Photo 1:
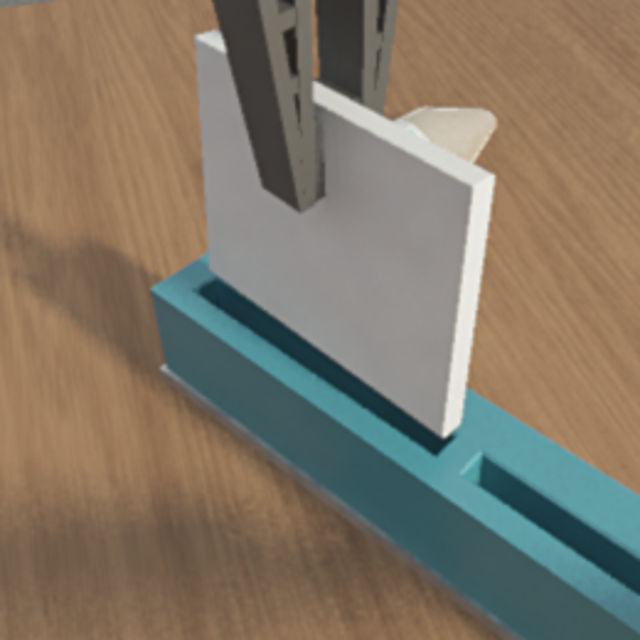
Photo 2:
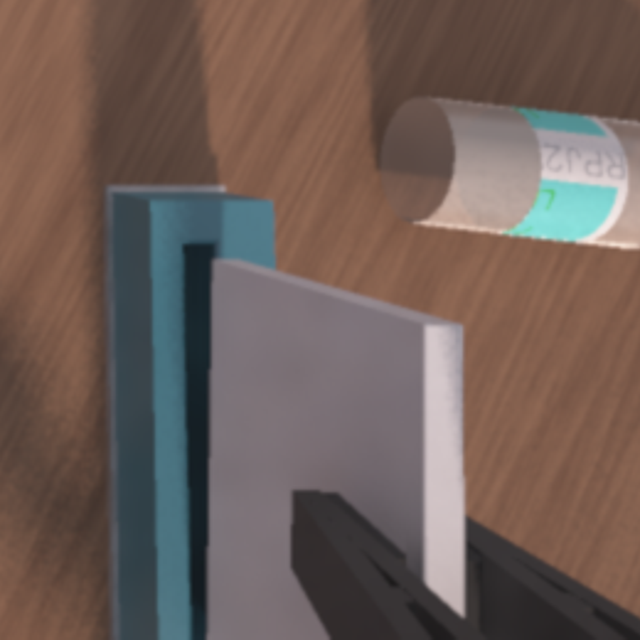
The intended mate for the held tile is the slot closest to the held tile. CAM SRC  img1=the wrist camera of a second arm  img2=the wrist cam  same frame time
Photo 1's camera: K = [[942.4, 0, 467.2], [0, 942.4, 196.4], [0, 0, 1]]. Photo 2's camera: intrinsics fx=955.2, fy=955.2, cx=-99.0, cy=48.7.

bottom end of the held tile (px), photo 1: x=325, y=341
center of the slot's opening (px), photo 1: x=315, y=357
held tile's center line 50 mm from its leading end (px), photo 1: x=329, y=135
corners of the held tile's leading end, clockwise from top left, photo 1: x=209, y=270, x=227, y=260, x=459, y=424, x=442, y=438
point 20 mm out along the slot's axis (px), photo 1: x=310, y=288
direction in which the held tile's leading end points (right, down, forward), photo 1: [-0.10, 0.83, 0.55]
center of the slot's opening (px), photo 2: x=204, y=439
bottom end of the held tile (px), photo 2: x=222, y=457
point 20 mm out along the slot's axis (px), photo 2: x=249, y=479
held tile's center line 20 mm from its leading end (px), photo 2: x=281, y=501
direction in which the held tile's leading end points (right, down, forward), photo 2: [-0.13, 0.08, 0.99]
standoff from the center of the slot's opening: 4.8 mm
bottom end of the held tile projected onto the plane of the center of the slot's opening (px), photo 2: x=212, y=448
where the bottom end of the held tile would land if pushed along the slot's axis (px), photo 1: x=326, y=357
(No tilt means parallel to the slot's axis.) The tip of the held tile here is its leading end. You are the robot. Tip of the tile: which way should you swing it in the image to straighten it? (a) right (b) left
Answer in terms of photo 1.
a
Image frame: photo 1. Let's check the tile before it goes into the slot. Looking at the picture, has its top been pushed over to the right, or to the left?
Right
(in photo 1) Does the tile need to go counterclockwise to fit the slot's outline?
Yes
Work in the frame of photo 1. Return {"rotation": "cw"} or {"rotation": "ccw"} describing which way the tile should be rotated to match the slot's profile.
{"rotation": "ccw"}
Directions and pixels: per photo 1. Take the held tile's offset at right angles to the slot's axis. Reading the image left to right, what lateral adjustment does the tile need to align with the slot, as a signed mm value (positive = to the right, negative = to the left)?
-2.2 mm
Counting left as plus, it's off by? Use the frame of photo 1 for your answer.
-2.2 mm
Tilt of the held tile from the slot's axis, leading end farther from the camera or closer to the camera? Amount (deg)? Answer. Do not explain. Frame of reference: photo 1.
closer, 3.0 degrees
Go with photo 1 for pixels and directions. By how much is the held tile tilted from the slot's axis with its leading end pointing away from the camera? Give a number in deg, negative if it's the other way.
-3.0
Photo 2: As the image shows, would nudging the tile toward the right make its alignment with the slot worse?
Yes
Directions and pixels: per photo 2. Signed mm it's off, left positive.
-1.5 mm
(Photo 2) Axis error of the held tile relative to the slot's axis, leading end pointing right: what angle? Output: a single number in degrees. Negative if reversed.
-4.5
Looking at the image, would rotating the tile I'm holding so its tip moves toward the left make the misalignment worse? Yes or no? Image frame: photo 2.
Yes
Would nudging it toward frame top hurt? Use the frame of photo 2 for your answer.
No
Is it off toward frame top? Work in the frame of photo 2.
No
